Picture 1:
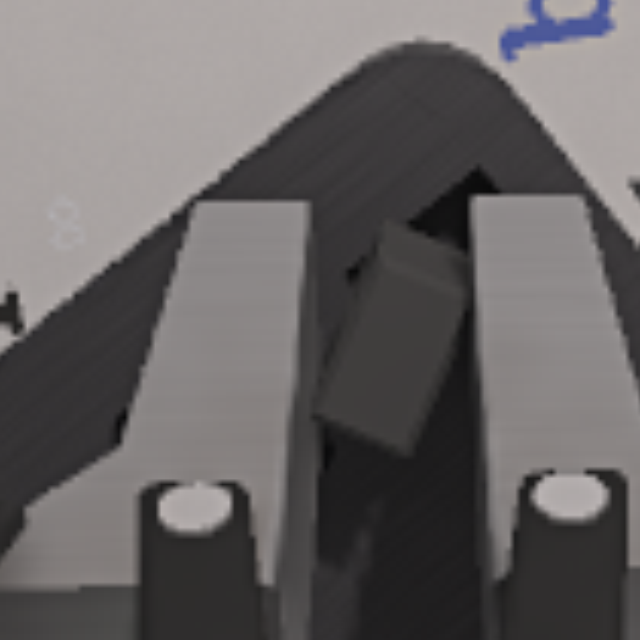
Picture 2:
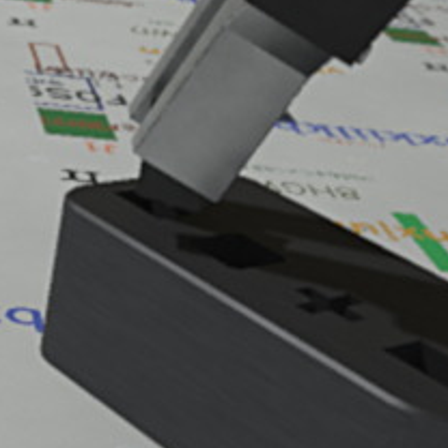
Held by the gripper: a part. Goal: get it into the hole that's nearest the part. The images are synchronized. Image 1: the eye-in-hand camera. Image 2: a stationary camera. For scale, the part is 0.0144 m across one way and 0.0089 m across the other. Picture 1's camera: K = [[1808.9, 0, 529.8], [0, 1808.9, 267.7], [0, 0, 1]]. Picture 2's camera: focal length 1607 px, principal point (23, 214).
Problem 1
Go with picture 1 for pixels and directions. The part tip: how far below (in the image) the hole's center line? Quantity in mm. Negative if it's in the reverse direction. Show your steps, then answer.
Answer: Leading end at (397, 308), hole at (447, 264)
Gap along the axis ≈ 3.0 mm
Pushed straight in, it lands at (397, 302)
Its miss has a component of 37.9 px down in the image
Scale that way ≈ 10.61 px/mm
Offset = 37.9 / 10.61 = 3.6 mm
Answer: +3.6
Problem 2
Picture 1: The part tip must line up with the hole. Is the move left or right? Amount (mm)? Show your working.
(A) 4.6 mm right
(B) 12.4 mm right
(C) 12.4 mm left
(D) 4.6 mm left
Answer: Leading end at (397, 308), hole at (447, 264)
Gap along the axis ≈ 3.0 mm
Pushed straight in, it lands at (397, 302)
Its miss has a component of 49.8 px left
Scale that way ≈ 10.76 px/mm
Offset = 49.8 / 10.76 = 4.6 mm
Answer: A
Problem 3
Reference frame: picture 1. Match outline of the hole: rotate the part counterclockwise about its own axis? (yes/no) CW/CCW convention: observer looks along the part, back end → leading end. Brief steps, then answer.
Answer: Across its leading end, its midline runs from (360, 292) to (433, 323)
Matched to the hole, that would run from (372, 277) to (422, 338)
So it's rolled about 27° counterclockwise
Answer: no
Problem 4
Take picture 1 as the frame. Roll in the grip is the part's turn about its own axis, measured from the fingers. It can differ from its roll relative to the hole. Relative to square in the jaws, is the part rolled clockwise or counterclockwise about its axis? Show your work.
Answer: Across its leading end, its midline runs from (360, 292) to (433, 323)
Square in the fingers, that would run from (357, 309) to (437, 307)
So it's rolled about 25° clockwise
Answer: clockwise
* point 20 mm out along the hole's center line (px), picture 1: (450, 300)
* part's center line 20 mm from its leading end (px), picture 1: (393, 350)
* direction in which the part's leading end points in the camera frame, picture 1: [-0.06, -0.15, 0.99]
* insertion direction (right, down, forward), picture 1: [-0.06, -0.15, 0.99]
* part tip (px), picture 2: (173, 200)
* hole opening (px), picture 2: (153, 203)
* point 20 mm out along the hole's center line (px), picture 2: (169, 117)
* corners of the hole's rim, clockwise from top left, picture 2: (111, 192), (148, 187), (196, 214), (159, 219)
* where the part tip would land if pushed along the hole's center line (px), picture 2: (170, 213)
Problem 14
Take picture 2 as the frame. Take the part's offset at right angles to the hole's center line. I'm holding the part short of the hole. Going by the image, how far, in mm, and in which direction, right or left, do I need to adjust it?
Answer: 4.0 mm, left
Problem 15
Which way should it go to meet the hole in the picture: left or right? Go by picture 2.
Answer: Left
